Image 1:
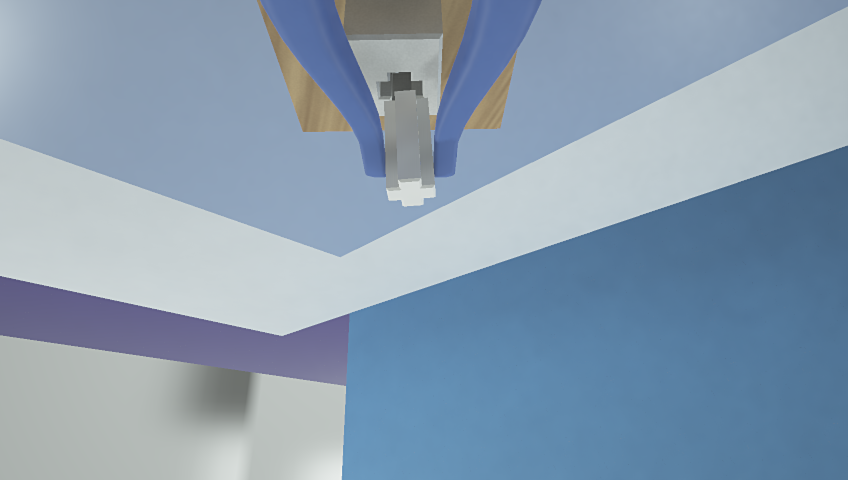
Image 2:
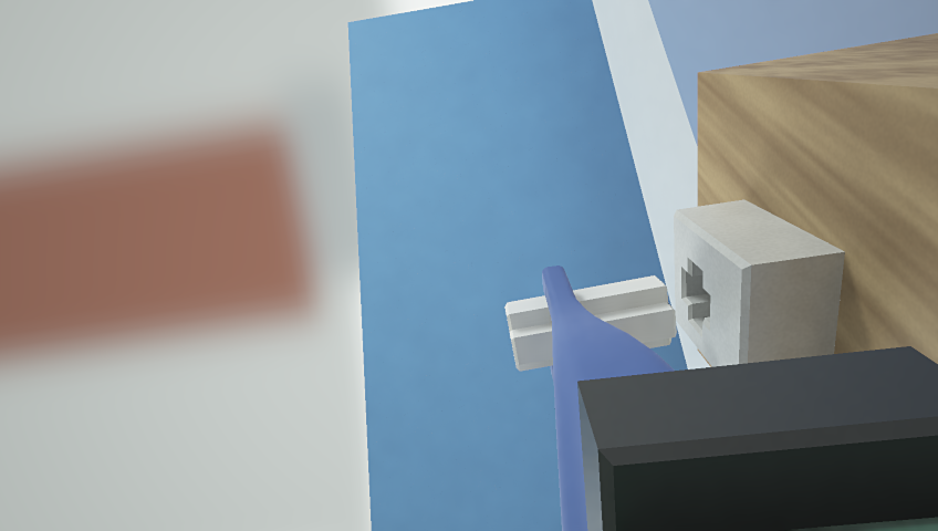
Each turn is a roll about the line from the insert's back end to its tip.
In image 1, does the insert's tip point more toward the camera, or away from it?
Away

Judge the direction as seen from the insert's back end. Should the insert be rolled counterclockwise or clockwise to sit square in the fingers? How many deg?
Clockwise, 3 deg
